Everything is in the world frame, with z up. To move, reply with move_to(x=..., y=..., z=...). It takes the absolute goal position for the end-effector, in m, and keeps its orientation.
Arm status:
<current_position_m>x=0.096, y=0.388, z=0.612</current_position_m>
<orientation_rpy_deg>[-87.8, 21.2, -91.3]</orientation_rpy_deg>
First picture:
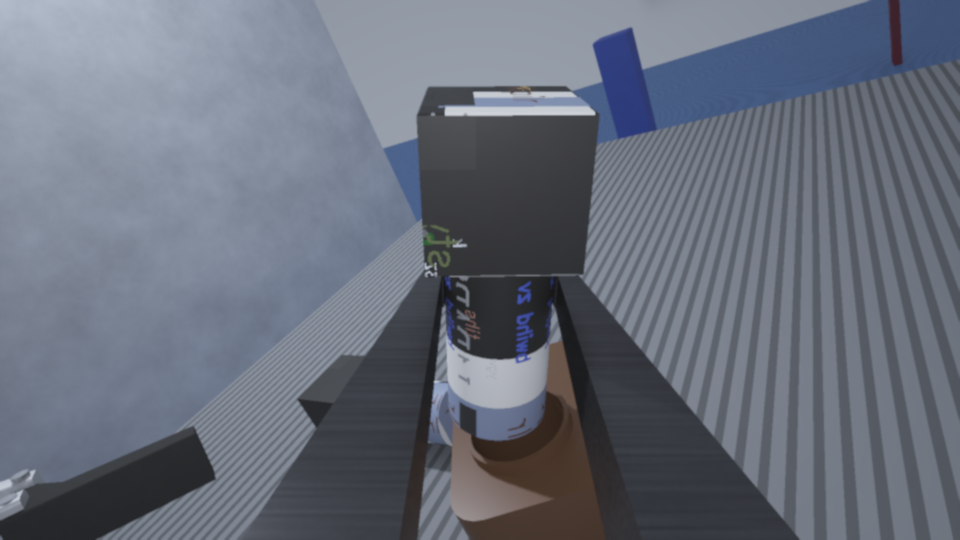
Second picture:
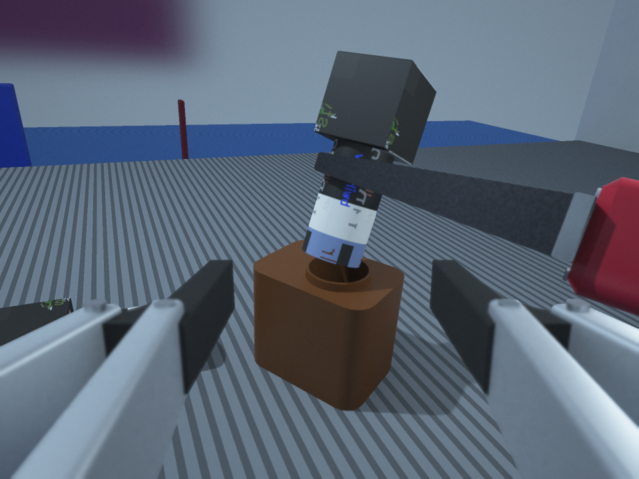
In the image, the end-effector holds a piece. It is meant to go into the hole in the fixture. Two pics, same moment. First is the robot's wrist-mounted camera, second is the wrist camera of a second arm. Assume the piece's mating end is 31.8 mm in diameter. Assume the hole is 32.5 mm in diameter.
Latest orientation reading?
[-87.8, 21.2, -91.3]
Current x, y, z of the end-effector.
x=0.096, y=0.388, z=0.612
